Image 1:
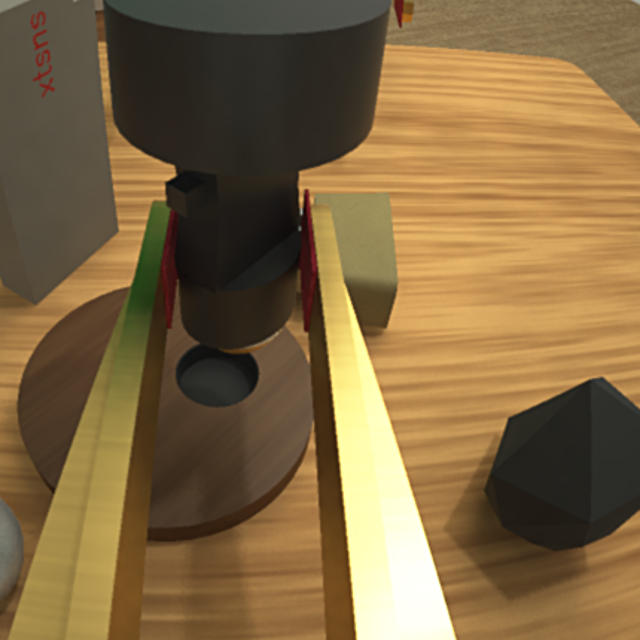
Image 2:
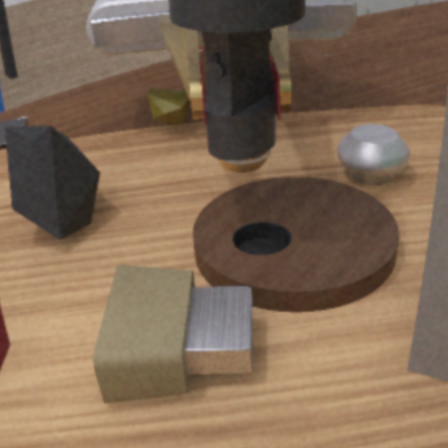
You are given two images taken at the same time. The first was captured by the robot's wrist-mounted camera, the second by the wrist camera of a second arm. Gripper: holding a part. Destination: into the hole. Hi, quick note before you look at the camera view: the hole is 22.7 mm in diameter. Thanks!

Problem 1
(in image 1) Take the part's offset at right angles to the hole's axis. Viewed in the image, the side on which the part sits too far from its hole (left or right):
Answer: Right

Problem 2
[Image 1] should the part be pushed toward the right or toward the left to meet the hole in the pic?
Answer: toward the left

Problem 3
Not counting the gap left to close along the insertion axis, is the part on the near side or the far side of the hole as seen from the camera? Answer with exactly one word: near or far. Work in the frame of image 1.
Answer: near
